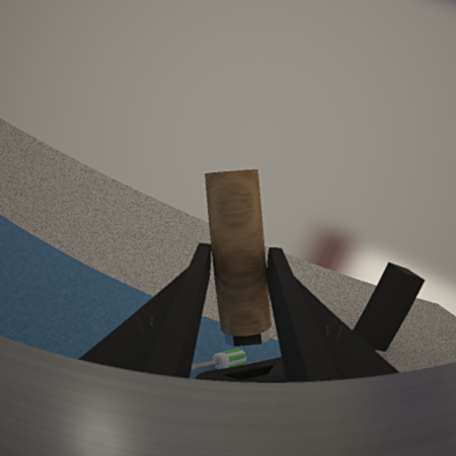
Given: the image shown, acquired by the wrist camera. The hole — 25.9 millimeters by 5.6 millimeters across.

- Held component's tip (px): (247, 344)
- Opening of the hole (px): (252, 372)

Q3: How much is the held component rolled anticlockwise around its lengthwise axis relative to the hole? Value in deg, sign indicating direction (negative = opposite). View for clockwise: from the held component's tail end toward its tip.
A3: -20

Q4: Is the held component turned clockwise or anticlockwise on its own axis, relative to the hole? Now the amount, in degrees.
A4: 20° clockwise
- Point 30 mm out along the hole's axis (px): (257, 318)
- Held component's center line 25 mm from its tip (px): (242, 293)
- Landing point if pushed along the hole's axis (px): (246, 363)

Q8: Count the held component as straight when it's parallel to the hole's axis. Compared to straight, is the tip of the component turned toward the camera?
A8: Yes

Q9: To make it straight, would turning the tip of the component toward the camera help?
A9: No
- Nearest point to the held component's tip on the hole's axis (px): (254, 353)

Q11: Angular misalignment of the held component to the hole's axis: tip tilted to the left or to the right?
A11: Right

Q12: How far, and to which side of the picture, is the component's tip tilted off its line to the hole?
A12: 10° to the right
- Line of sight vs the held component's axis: 63°
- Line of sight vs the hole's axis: 50°

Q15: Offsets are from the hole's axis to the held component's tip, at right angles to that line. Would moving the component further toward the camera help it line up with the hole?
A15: Yes

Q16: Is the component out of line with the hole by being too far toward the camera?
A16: No
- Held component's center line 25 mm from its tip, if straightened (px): (252, 296)
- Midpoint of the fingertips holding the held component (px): (239, 259)
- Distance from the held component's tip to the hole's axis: 0.0073 m
